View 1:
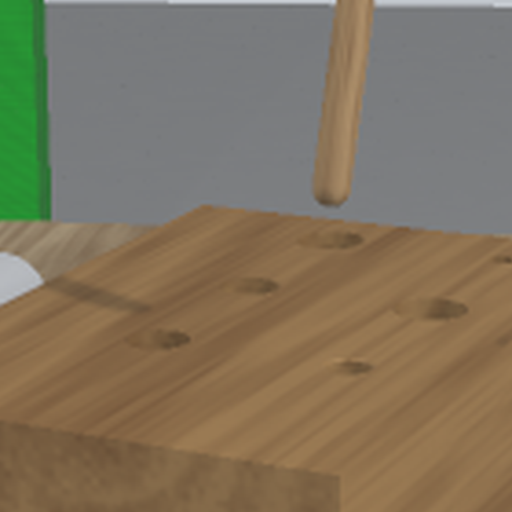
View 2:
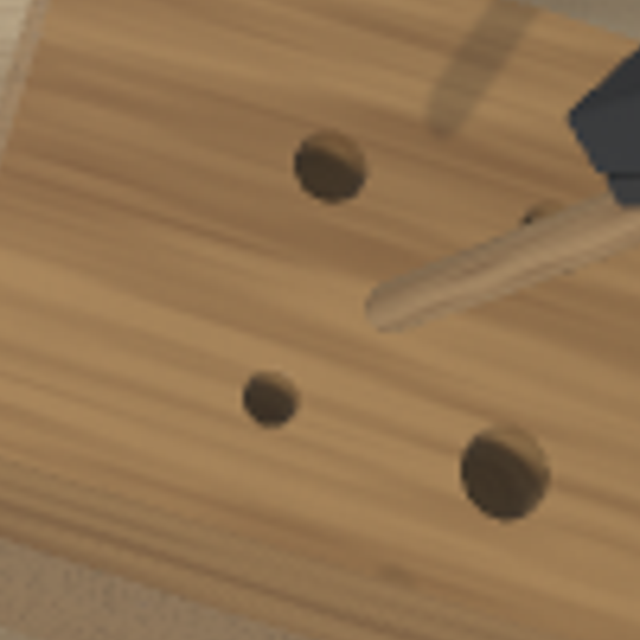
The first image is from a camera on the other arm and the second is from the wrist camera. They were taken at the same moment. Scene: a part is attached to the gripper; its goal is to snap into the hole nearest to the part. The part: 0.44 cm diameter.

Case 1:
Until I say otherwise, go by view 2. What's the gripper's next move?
Swing the part's top 19 degrees to the left and 7 degrees toward the top of the picture, pivoting on its leading end. Shift the part 6.1 mm to the left and 2.1 mm toward the bottom of the picture. Then guide it straight in.
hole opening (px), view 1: (348, 366)
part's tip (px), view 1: (328, 206)
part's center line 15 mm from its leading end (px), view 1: (345, 74)
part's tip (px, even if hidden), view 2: (375, 313)
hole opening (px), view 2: (272, 397)
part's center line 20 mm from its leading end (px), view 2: (519, 259)
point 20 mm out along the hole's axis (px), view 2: (321, 332)
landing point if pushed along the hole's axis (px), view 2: (330, 369)
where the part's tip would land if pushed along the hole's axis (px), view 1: (329, 349)
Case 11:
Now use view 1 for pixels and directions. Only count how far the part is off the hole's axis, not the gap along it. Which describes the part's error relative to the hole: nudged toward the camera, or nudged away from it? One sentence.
It's nudged away from the camera.
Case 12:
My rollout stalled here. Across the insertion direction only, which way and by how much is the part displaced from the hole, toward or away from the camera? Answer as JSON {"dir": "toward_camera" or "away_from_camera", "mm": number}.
{"dir": "away_from_camera", "mm": 6.1}
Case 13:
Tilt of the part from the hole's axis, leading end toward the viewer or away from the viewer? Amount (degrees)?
19 degrees toward
